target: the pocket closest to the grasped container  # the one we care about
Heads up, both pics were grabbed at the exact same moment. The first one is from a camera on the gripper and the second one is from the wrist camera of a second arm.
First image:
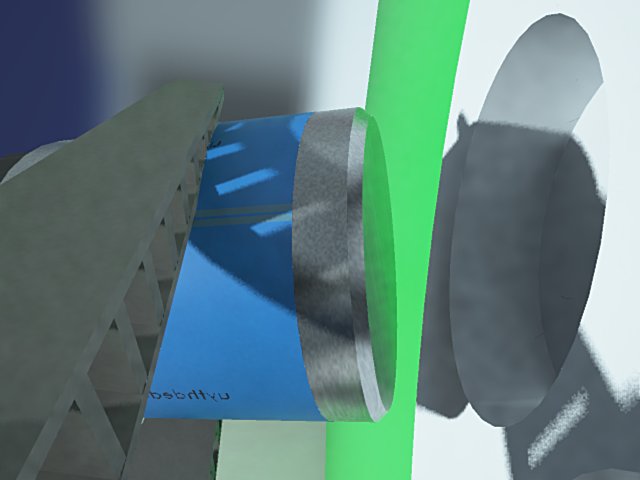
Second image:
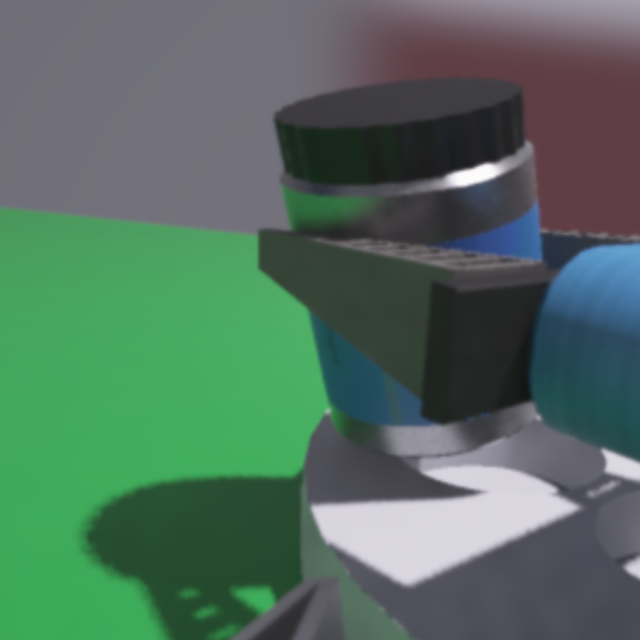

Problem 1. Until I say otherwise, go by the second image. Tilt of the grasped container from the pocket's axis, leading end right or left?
right
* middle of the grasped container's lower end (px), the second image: (442, 401)
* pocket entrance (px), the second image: (500, 447)
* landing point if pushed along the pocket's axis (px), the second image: (437, 455)
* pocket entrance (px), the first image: (501, 223)
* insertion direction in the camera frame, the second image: [-0.11, 0.95, 0.29]
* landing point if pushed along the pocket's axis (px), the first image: (464, 271)
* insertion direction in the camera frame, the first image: [0.99, 0.12, -0.01]
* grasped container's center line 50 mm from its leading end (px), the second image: (417, 226)

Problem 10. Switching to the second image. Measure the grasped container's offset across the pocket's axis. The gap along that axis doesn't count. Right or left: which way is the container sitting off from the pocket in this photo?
left

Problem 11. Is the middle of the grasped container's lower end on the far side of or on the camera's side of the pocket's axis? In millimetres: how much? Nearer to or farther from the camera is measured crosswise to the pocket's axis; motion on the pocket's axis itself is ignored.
camera's side, 10 mm

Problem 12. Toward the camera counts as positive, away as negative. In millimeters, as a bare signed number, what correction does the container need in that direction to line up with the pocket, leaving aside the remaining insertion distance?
-10
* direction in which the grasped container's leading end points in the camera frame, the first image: [0.97, -0.06, -0.22]
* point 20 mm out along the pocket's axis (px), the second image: (507, 383)
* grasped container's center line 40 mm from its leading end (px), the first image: (197, 270)

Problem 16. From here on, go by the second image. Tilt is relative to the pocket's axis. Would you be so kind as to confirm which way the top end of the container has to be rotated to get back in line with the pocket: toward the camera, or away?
Away

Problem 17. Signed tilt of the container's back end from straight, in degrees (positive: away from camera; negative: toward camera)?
-11.2°
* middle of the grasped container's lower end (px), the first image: (383, 261)

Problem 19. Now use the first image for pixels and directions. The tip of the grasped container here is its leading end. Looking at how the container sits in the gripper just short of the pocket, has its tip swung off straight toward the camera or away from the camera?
Its tip has swung 12.0° toward the camera.

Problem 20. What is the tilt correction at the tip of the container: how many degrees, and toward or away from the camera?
12.0° away from the camera
